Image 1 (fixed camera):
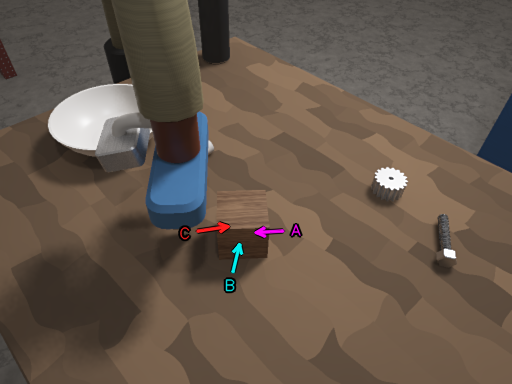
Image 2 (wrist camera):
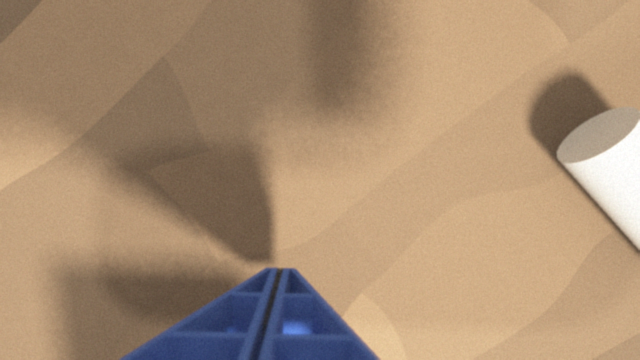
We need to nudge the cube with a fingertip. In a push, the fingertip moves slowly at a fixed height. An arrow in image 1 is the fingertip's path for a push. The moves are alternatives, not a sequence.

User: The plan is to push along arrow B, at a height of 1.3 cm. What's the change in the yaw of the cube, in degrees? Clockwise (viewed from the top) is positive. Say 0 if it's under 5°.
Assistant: 0

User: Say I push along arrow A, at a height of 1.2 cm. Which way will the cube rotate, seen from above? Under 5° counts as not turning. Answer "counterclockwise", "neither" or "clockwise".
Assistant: neither
